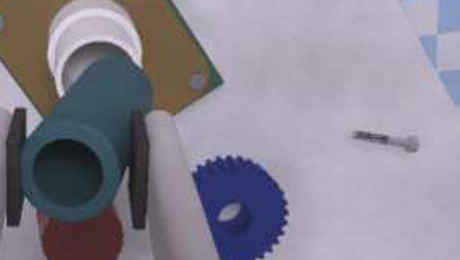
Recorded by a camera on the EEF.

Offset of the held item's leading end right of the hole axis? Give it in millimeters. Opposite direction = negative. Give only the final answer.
2.8
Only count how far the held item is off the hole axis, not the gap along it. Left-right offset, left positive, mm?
-2.8 mm
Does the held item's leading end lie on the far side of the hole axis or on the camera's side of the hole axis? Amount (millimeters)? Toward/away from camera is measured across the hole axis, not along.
far side, 1.2 mm
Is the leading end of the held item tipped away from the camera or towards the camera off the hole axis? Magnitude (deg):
away, 7 deg
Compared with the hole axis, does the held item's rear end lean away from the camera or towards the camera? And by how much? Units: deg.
towards, 7 deg
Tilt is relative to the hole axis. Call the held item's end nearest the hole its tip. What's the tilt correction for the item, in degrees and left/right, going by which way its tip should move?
11° left
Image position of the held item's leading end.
(114, 95)
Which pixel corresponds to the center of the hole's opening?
(99, 78)
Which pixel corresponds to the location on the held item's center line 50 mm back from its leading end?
(78, 155)
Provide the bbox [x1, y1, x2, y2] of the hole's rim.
[61, 41, 137, 114]
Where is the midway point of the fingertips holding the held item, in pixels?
(77, 148)
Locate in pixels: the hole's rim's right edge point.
(136, 70)
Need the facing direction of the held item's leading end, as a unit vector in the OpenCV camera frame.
[0.18, -0.27, 0.95]
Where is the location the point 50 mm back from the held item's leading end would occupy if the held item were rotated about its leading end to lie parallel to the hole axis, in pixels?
(132, 173)
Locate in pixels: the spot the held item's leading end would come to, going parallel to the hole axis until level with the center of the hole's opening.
(110, 80)
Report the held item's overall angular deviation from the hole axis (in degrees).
13 deg
